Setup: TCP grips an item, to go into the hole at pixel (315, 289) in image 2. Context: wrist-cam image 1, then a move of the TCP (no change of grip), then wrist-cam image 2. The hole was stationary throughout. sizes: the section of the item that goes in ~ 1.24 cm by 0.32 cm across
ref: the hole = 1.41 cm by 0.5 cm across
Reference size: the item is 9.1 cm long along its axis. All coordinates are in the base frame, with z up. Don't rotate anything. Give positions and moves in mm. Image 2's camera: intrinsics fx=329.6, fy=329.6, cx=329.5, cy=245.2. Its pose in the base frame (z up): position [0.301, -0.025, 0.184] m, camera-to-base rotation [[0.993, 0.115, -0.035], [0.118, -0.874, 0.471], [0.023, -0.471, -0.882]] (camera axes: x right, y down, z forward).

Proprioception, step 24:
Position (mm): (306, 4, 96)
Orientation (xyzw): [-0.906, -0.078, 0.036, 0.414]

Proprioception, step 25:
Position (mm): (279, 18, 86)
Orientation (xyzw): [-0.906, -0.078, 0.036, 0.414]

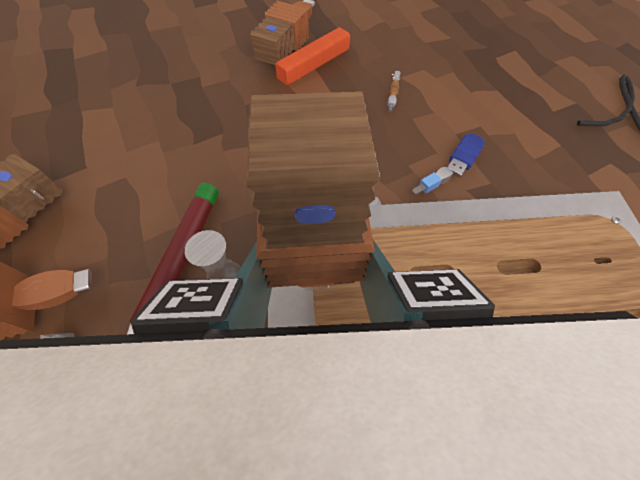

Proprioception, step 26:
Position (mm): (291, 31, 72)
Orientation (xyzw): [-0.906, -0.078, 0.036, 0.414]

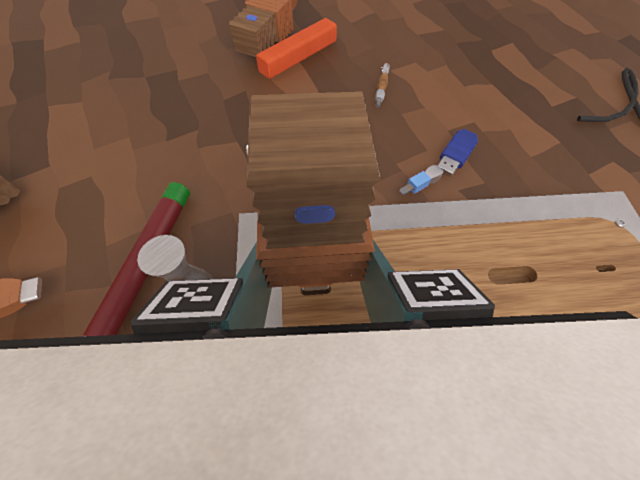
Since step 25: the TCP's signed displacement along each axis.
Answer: (12, 13, -14)

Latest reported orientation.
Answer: [-0.906, -0.078, 0.036, 0.414]

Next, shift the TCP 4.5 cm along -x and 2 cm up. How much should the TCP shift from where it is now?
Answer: (-45, 0, 20)
